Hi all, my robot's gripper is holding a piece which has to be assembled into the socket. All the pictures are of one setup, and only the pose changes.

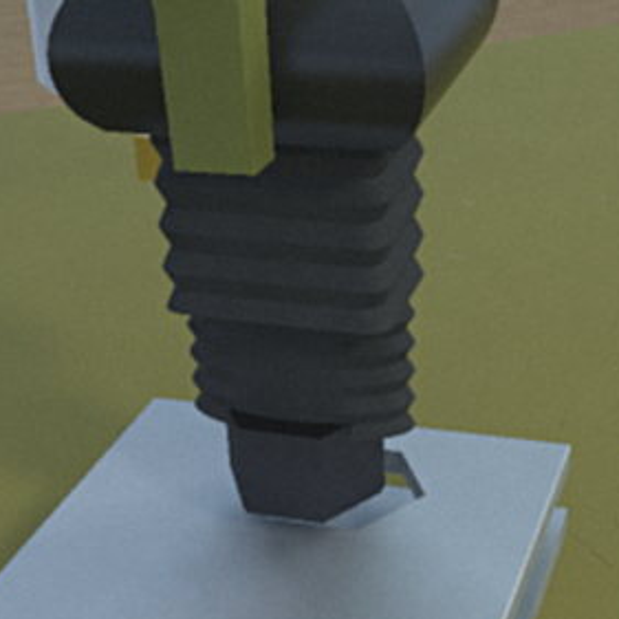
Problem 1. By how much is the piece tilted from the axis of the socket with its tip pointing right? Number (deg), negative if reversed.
0

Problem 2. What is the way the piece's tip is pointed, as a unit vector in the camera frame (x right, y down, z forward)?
[0.05, 0.83, 0.56]

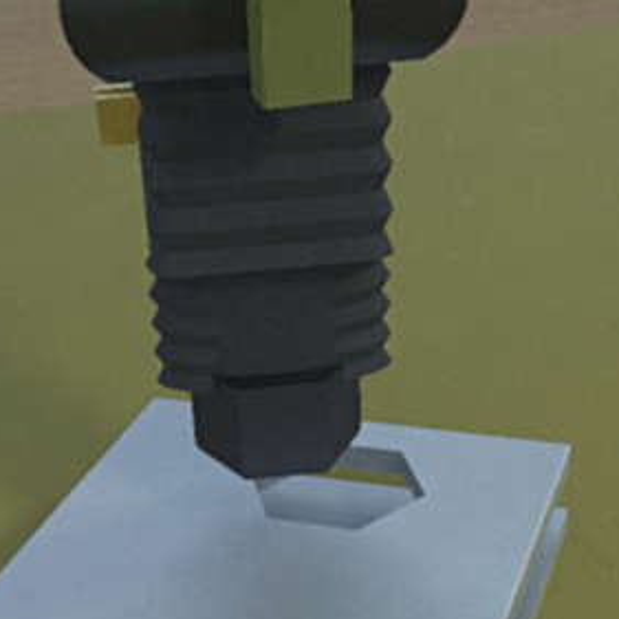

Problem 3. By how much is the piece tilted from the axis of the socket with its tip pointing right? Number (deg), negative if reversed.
0

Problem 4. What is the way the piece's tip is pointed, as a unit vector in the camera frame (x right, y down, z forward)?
[0.05, 0.85, 0.53]

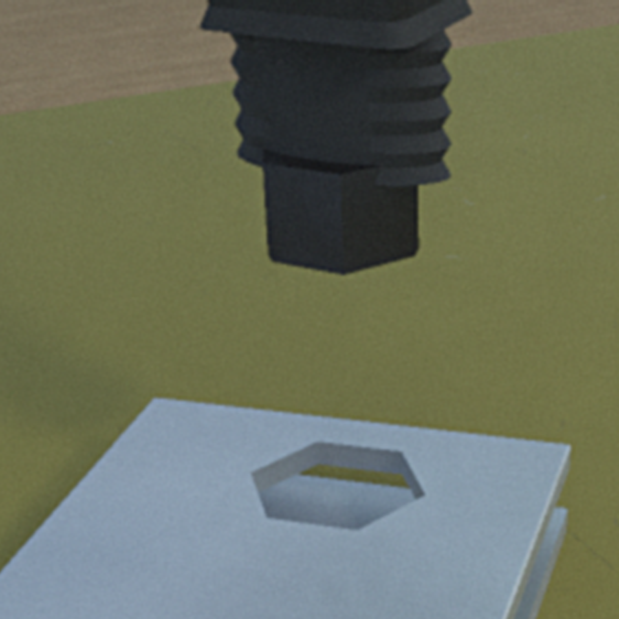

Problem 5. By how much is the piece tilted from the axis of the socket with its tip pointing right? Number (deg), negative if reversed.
0

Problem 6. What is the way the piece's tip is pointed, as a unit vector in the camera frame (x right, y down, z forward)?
[0.05, 0.85, 0.53]

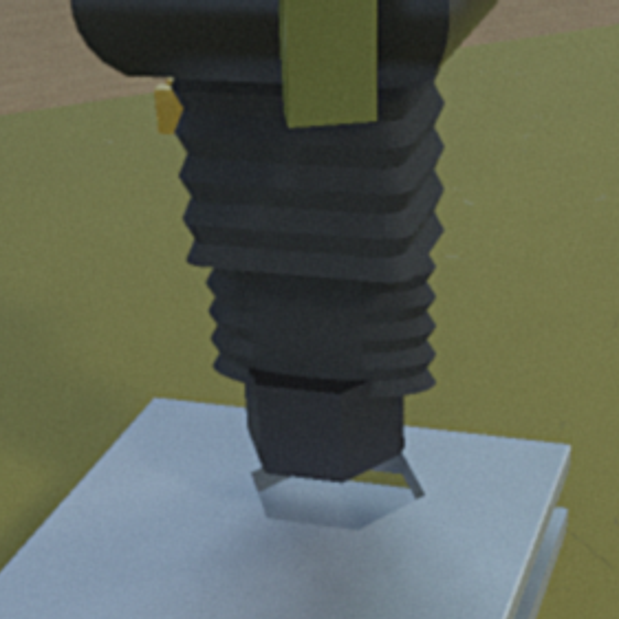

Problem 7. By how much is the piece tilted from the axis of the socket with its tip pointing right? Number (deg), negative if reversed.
0

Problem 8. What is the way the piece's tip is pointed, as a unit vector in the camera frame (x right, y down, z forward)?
[0.05, 0.85, 0.53]

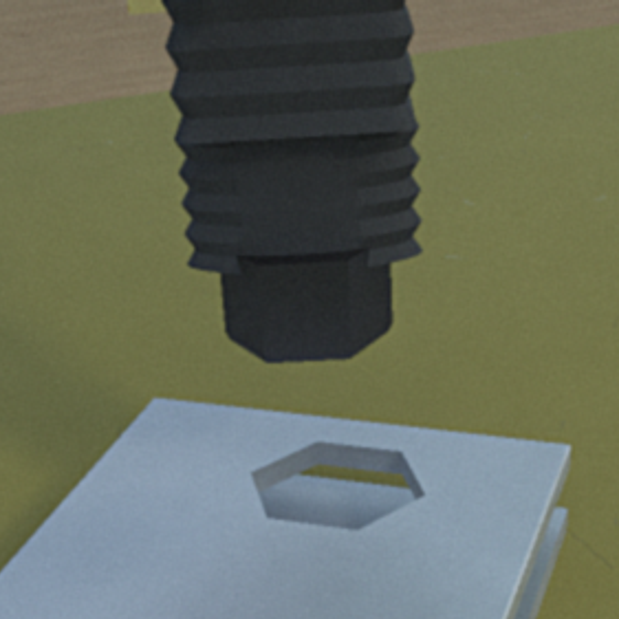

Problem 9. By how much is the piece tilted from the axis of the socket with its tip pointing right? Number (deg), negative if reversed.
1

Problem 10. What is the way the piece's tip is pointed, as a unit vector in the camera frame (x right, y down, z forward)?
[0.07, 0.88, 0.47]

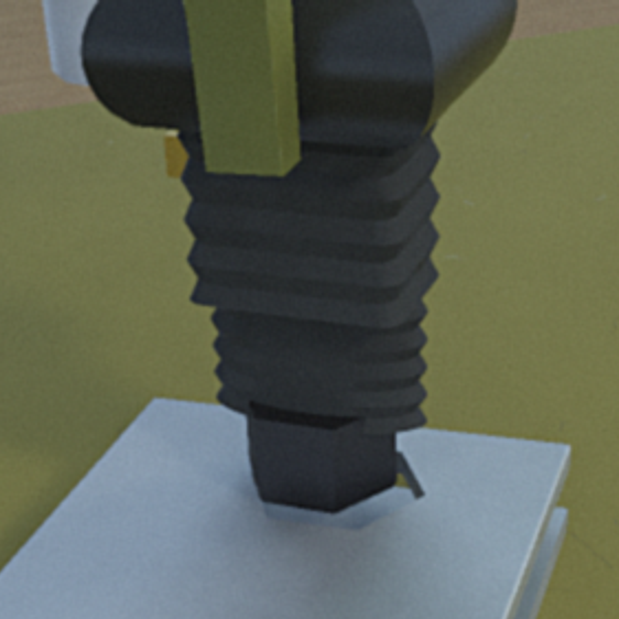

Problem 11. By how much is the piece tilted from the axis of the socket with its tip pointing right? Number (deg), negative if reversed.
-1

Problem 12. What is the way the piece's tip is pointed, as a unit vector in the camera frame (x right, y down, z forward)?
[0.04, 0.85, 0.53]

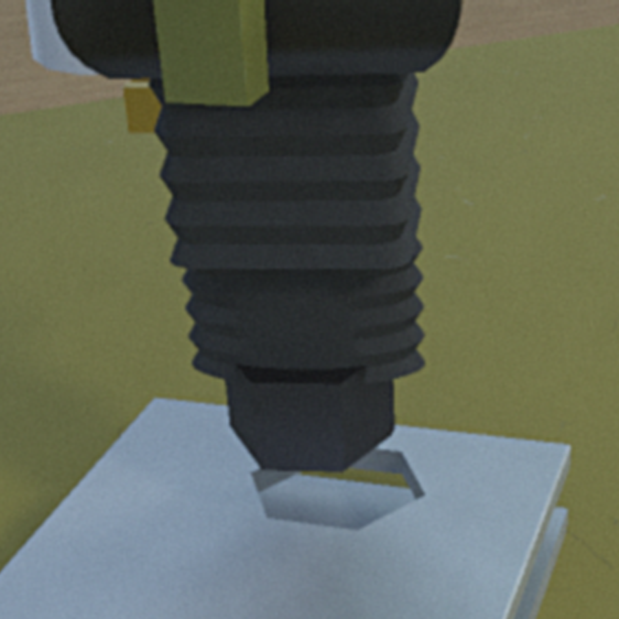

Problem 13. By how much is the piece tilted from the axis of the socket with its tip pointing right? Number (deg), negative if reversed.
1

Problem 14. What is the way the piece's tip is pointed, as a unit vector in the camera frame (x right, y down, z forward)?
[0.07, 0.82, 0.56]

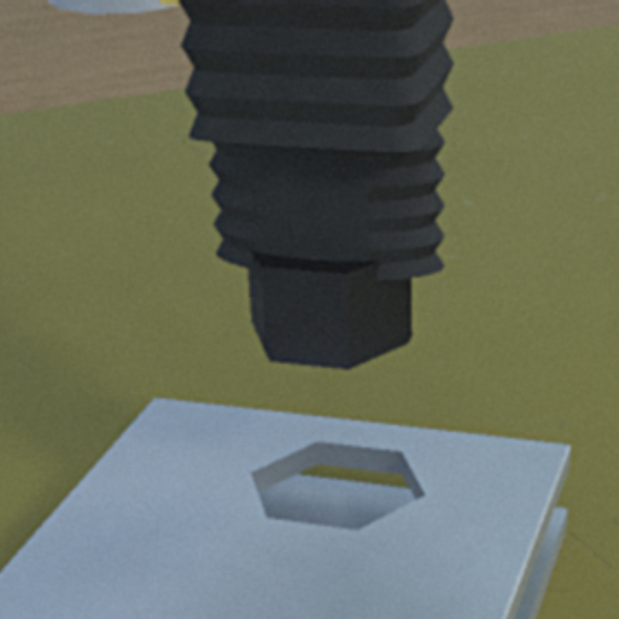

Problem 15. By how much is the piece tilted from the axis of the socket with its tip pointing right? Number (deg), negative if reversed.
0

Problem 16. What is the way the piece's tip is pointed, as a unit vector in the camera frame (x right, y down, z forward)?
[0.05, 0.85, 0.53]
